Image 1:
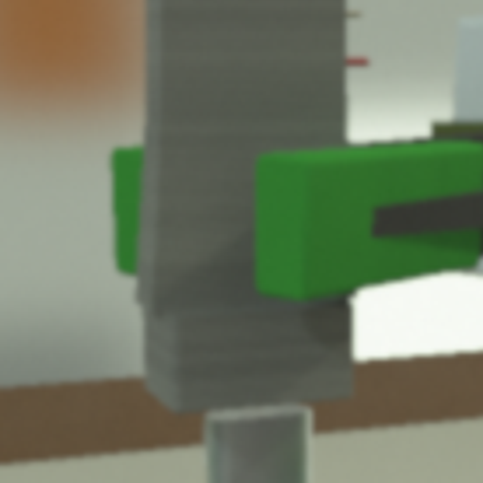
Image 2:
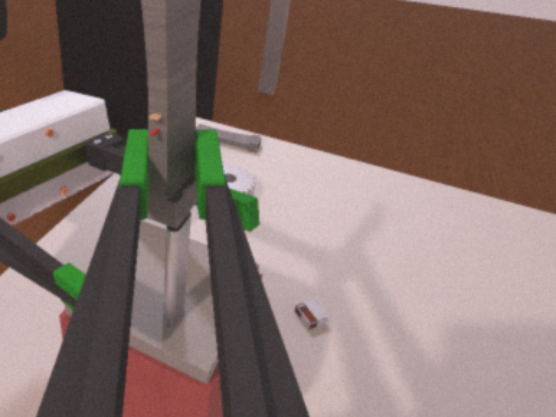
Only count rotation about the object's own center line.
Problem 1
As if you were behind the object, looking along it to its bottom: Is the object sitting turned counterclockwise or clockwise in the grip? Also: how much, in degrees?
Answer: clockwise, 27°
